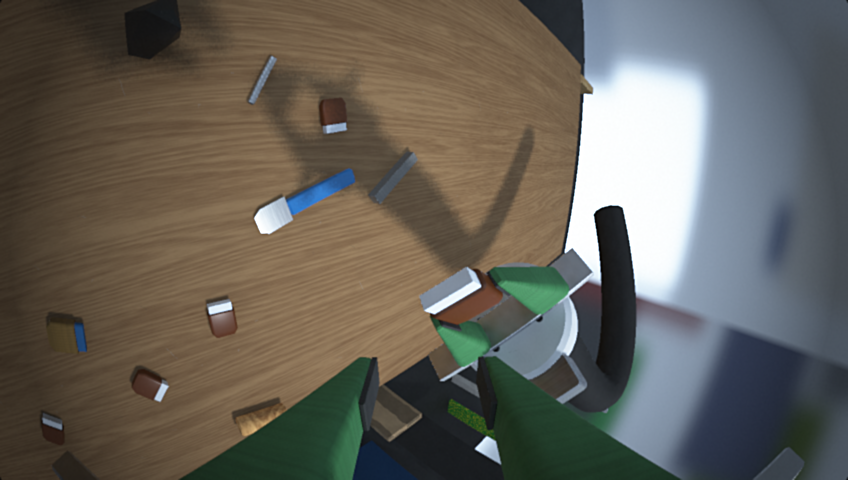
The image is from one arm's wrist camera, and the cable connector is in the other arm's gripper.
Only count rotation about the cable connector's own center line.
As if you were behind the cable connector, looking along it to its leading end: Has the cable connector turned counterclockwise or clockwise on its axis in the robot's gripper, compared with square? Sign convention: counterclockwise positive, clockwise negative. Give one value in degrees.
7
